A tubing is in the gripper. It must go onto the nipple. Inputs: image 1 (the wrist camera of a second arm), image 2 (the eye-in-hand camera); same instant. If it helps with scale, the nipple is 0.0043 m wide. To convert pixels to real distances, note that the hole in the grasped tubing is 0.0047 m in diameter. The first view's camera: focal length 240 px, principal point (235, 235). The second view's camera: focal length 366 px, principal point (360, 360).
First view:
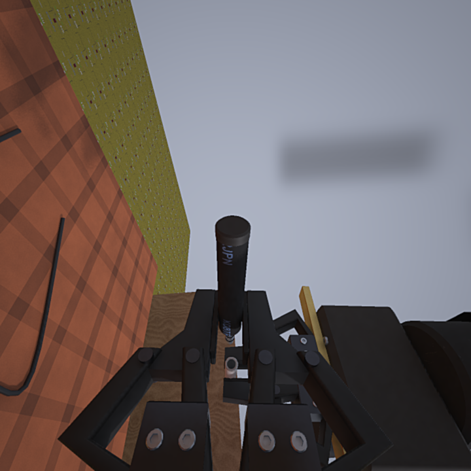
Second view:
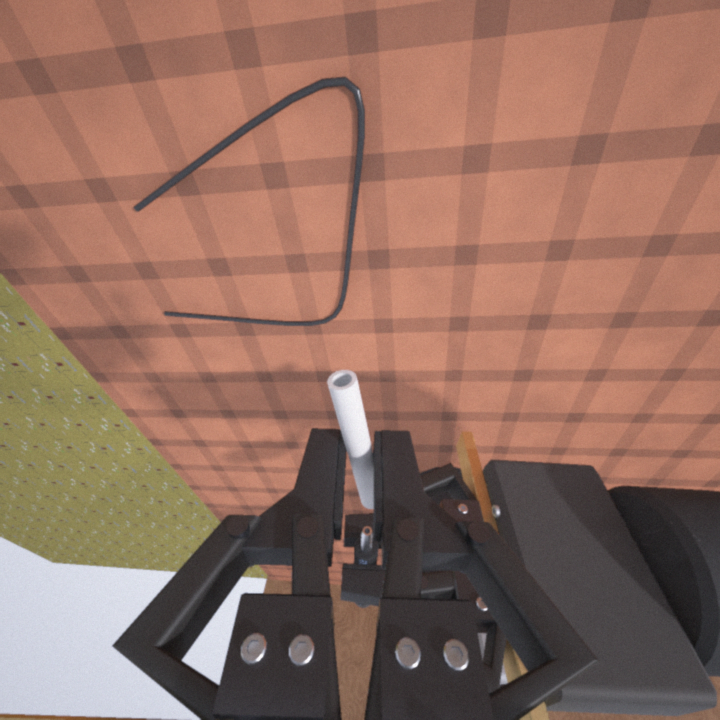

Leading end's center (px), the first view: (231, 363)
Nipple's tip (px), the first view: (229, 340)
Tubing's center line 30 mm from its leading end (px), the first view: (230, 374)
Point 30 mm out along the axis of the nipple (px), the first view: (229, 366)
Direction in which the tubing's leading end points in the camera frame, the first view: [0.03, -0.64, -0.77]
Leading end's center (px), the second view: (371, 499)
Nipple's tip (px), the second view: (367, 530)
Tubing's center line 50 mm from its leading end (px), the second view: (344, 388)
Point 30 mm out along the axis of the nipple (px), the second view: (370, 486)
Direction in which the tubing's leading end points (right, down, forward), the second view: [0.15, 0.76, 0.63]
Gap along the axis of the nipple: 24.5 mm
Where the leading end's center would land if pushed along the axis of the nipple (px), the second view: (369, 534)
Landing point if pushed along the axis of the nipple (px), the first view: (232, 342)
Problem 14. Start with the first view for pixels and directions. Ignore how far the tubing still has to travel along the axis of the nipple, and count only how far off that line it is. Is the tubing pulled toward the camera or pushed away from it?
pulled
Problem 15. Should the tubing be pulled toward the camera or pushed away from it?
pushed
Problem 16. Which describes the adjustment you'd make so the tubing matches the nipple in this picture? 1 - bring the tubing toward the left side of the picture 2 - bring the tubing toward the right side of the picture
1
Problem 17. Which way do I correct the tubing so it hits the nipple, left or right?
left
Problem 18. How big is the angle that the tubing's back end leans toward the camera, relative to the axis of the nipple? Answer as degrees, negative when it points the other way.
-10
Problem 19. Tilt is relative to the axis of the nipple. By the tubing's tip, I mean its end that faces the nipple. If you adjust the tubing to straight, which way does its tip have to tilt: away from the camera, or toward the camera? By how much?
Away from the camera, 10 degrees
